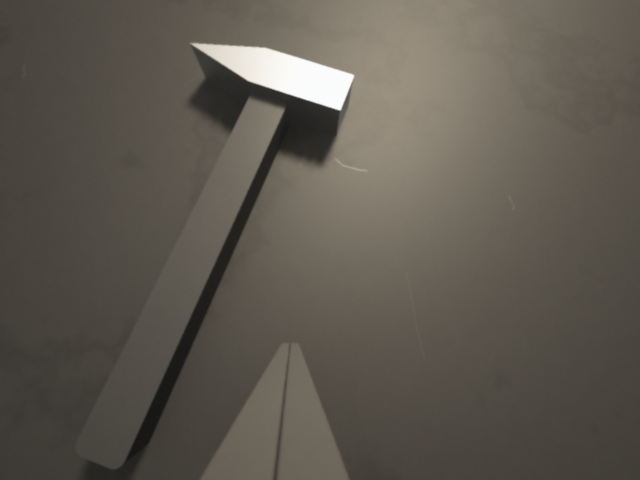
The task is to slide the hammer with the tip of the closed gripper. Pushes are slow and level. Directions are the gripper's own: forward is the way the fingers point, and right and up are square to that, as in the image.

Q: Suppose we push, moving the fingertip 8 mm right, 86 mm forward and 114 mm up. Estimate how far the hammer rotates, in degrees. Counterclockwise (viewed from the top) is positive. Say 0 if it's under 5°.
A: 23

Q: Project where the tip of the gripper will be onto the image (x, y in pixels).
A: (311, 90)

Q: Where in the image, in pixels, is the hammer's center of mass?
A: (276, 105)

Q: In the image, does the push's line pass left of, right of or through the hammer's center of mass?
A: Right of it

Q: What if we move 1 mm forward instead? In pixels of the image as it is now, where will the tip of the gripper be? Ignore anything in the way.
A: (290, 345)
